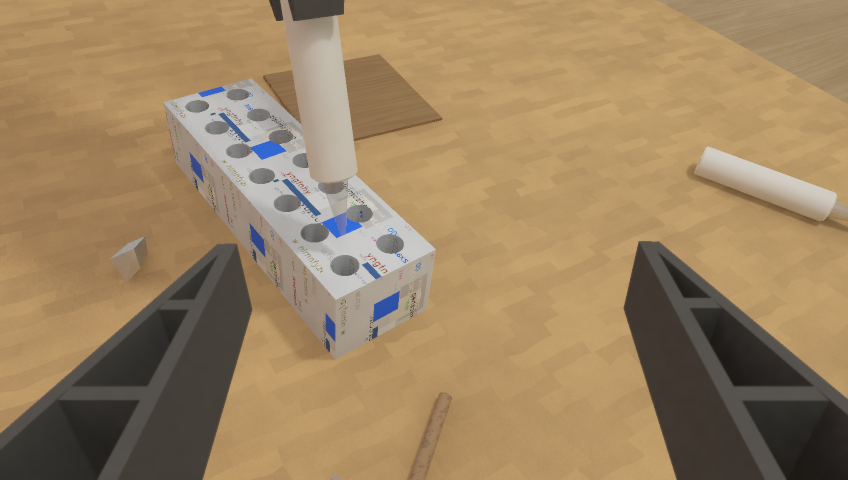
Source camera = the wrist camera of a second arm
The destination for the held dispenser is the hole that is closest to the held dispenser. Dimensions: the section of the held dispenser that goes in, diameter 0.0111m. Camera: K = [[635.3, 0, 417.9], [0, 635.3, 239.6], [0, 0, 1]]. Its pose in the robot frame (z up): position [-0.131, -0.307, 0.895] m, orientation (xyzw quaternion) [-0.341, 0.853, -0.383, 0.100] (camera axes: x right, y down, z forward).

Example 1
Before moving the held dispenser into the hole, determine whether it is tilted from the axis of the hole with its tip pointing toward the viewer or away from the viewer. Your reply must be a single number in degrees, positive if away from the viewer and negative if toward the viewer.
-16.6

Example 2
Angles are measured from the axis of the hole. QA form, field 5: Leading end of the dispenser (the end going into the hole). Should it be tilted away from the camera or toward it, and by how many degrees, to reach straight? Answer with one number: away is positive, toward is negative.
16.6°

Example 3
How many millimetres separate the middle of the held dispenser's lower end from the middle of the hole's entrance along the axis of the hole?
11.6 mm

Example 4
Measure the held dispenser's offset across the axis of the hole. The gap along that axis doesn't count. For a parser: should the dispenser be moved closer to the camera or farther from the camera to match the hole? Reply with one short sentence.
It should be moved closer to the camera.

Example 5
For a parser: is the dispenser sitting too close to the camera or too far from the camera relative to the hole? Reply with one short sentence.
It is too far from the camera.

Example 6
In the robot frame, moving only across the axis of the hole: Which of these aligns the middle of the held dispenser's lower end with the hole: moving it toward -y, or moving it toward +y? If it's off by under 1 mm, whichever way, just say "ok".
+y

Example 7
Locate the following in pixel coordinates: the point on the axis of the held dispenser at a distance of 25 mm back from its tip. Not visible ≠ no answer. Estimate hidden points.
(334, 177)

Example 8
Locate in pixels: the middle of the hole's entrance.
(344, 265)

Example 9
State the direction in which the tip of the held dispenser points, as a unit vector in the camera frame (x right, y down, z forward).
[0.08, 0.88, 0.47]

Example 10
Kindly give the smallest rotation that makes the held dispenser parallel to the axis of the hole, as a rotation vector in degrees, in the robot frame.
[-5, -18, 0]

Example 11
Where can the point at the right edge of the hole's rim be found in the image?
(359, 265)

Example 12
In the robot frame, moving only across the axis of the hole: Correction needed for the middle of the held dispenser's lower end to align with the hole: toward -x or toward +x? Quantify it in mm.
5.3 mm -x

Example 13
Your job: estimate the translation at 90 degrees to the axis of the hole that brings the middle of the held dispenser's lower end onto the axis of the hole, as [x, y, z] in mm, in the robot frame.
[-5.3, 3.9, 0.0]

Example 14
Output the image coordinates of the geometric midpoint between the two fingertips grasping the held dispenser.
(308, 17)

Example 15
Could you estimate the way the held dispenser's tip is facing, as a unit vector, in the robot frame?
[-0.30, 0.09, -0.95]

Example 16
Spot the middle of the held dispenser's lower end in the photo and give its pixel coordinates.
(343, 234)

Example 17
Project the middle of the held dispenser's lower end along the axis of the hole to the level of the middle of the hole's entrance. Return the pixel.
(342, 254)

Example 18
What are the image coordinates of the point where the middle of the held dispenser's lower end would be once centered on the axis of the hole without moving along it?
(345, 245)

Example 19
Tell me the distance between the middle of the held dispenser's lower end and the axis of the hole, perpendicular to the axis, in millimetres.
6.5
